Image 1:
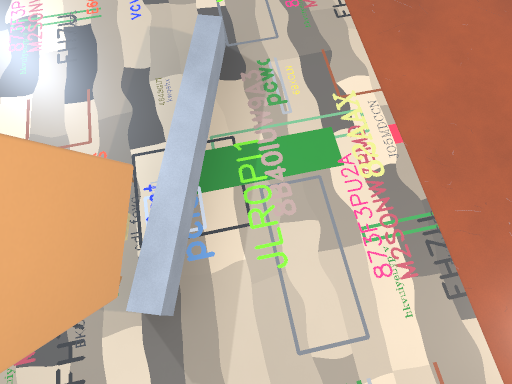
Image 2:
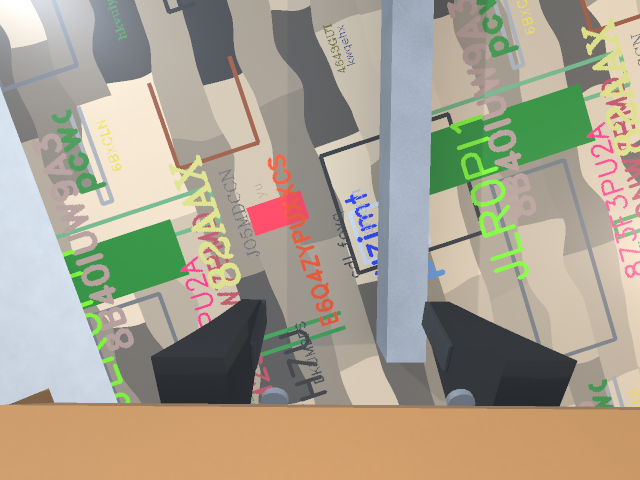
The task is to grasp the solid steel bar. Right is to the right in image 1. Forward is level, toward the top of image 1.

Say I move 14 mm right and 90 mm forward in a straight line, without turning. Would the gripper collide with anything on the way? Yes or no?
No
